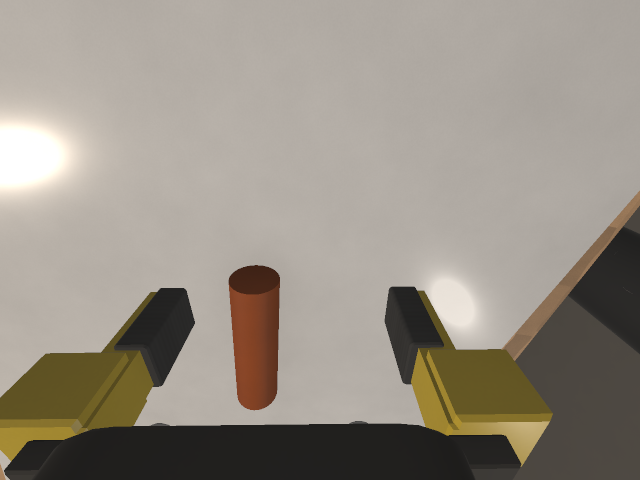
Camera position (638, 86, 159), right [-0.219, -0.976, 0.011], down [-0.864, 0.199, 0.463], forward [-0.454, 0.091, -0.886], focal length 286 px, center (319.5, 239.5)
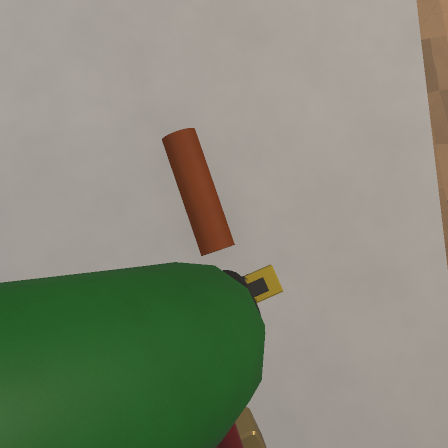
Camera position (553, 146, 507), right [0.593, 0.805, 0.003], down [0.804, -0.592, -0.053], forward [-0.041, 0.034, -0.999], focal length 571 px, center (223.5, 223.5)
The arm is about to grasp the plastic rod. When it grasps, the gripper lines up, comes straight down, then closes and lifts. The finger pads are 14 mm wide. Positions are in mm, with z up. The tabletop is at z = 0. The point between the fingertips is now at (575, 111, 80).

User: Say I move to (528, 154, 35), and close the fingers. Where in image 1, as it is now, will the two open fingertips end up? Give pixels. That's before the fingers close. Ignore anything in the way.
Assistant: (185, 328) and (304, 327)

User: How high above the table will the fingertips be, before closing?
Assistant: 35 mm

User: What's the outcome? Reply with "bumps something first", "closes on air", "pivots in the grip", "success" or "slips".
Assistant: closes on air

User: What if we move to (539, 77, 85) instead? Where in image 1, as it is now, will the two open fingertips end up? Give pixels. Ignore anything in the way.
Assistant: (306, 371) and (485, 369)

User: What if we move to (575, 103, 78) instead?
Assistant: (213, 298) and (405, 297)

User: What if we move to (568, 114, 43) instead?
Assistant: (221, 266) and (365, 265)

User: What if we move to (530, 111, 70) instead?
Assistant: (241, 366) and (392, 365)
